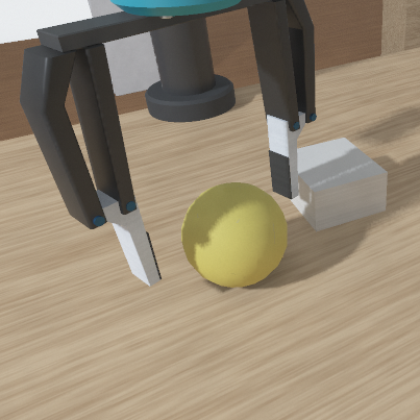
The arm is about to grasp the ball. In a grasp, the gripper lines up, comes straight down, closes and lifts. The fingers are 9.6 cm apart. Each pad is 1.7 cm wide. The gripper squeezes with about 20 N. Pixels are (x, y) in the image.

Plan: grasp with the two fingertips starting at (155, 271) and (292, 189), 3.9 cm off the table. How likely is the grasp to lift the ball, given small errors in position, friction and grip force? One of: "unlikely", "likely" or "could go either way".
could go either way
